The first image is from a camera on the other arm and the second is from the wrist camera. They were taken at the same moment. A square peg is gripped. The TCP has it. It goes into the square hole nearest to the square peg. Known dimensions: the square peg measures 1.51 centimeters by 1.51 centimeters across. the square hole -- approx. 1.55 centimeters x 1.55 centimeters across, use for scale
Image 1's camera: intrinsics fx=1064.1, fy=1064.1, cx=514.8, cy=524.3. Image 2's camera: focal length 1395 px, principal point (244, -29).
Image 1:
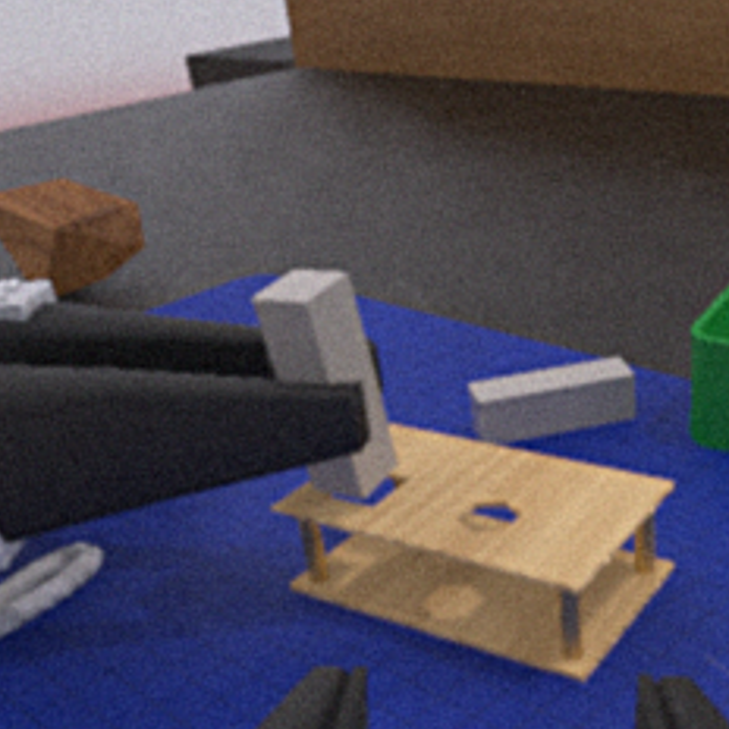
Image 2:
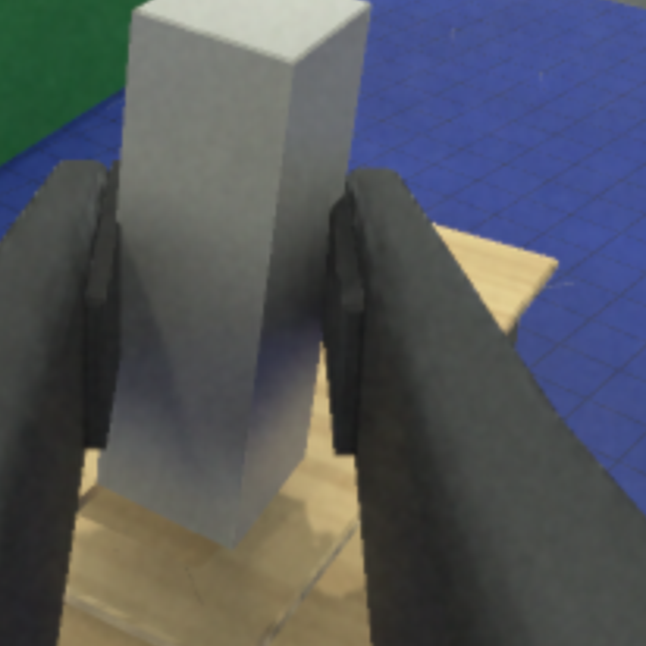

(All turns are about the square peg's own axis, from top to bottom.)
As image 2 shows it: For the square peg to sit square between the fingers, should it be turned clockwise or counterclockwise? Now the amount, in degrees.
counterclockwise, 28°
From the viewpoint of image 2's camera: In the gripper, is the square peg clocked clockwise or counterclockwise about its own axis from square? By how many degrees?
clockwise, 28°
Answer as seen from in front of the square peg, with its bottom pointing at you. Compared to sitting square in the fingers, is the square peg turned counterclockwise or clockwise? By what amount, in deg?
counterclockwise, 28°
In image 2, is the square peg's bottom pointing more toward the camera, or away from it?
away
